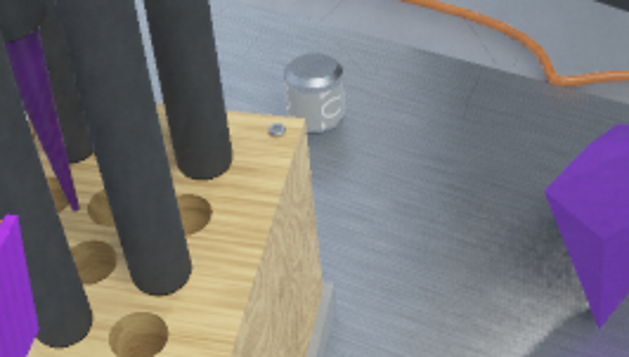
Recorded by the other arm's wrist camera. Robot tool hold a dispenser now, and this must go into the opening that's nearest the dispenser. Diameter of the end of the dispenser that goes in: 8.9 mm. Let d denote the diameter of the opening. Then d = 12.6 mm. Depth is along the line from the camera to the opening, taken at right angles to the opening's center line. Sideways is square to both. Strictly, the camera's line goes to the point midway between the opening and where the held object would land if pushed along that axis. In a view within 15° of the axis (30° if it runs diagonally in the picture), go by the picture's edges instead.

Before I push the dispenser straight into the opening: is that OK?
No. Shift the dispenser 2.2 mm to the near side. Then slide it straight in.
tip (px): (75, 208)
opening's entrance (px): (89, 262)
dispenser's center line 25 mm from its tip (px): (45, 121)
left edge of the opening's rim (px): (62, 271)
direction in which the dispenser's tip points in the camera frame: [0.01, 0.74, 0.68]
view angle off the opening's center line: 42°
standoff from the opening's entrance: 14.4 mm
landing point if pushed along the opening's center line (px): (90, 253)
